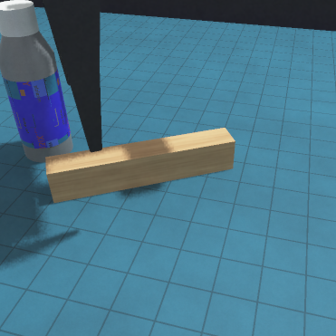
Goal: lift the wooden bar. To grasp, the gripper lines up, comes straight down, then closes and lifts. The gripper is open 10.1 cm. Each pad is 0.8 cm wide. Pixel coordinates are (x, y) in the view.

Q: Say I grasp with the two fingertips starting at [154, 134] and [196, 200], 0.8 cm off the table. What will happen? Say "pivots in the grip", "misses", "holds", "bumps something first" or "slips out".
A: holds
